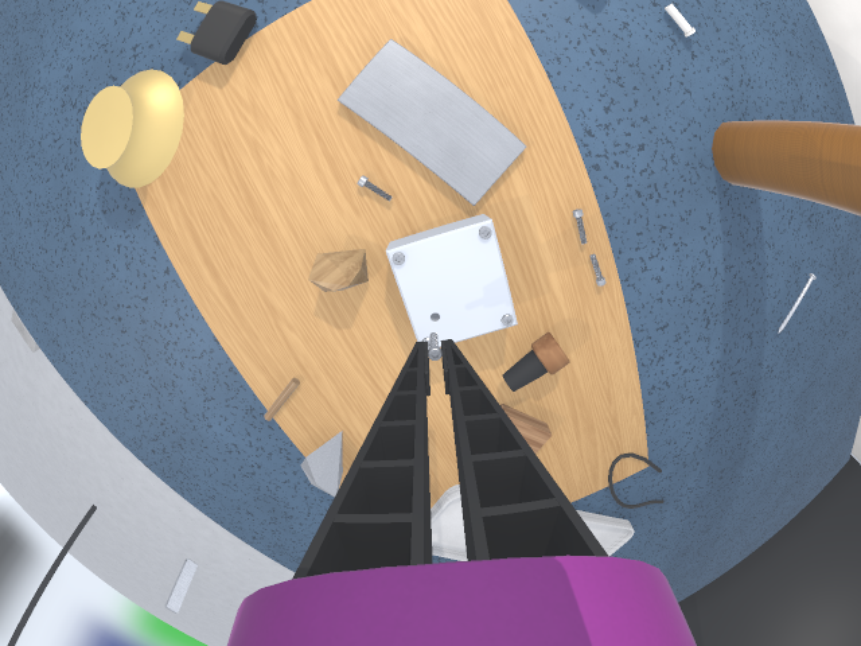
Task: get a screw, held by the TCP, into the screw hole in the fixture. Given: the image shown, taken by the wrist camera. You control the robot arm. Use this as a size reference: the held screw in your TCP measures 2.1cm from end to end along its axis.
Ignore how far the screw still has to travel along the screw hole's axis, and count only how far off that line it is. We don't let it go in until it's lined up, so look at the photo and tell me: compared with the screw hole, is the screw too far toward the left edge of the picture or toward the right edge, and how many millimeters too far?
Toward the left edge, 2 mm
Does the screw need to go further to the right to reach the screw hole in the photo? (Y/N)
Y
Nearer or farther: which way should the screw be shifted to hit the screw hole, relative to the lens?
Nearer
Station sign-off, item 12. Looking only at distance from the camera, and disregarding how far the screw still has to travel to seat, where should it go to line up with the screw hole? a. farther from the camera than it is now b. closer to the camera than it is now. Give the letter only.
b
